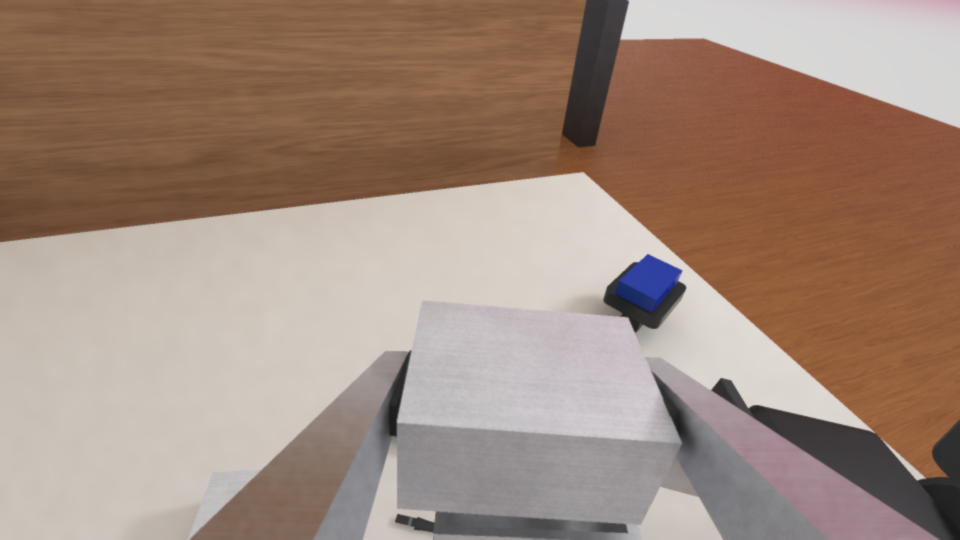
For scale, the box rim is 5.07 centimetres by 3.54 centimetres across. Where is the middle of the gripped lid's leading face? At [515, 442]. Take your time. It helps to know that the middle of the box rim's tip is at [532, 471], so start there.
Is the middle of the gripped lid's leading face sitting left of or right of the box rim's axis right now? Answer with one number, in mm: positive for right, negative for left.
-6
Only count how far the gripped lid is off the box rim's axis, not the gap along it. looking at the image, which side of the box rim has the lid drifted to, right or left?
left
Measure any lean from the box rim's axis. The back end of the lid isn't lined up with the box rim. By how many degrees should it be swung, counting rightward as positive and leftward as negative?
-2°
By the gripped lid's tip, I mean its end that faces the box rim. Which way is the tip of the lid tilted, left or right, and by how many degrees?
Left, 2 degrees
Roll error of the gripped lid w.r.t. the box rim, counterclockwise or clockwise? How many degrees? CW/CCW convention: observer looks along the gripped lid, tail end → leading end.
0 degrees
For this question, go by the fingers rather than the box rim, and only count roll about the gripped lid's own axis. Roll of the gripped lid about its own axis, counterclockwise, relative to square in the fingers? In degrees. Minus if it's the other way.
0
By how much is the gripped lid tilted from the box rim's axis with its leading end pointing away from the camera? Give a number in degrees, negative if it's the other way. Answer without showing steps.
-1
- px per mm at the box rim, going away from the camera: 3.2
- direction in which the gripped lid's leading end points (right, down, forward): [-0.09, 0.85, 0.52]
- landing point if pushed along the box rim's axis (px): [511, 470]
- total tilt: 2 degrees
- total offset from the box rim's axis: 6 mm
